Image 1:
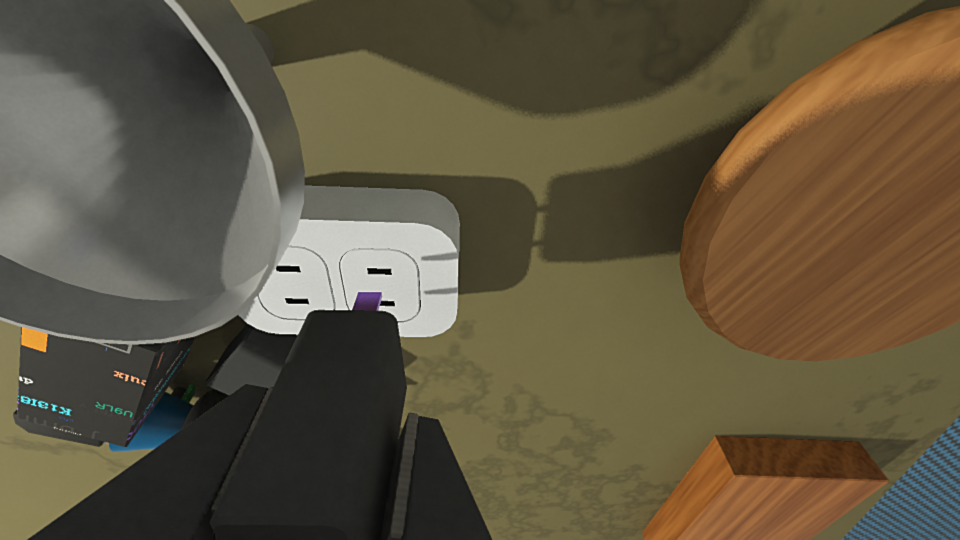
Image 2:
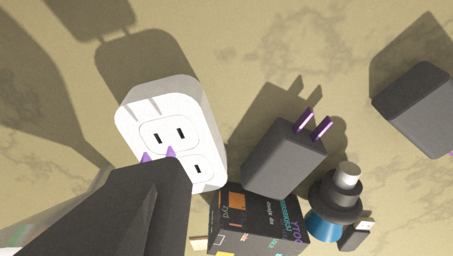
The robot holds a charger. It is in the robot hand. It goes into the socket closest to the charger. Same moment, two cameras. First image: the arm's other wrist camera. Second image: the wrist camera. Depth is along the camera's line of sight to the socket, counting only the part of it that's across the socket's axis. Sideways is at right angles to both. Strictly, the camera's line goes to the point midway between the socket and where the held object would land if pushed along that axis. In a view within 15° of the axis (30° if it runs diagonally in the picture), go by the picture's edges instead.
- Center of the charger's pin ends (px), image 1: [373, 310]
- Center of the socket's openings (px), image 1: [381, 287]
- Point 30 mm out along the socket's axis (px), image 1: [361, 364]
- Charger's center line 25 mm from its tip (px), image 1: [352, 383]
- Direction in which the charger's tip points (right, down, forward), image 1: [0.00, -0.61, 0.79]
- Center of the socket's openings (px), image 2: [169, 136]
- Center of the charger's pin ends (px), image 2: [160, 152]
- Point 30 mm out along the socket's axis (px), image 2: [156, 179]
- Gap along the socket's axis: 12.6 mm
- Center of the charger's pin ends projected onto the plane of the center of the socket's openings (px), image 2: [165, 136]
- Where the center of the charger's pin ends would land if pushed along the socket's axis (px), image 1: [381, 282]

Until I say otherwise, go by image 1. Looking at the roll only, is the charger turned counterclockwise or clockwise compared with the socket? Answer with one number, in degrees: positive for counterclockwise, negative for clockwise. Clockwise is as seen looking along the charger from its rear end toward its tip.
1.7

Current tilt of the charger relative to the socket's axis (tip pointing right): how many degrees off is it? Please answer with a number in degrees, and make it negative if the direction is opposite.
0.8

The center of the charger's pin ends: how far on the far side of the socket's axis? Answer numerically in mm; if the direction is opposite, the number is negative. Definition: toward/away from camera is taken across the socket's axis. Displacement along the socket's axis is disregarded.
-2.2

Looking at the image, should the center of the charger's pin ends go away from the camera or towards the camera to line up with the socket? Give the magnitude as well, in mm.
2.2 mm away

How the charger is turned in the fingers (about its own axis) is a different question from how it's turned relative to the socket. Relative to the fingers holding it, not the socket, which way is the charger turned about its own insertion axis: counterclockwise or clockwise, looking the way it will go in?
Counterclockwise
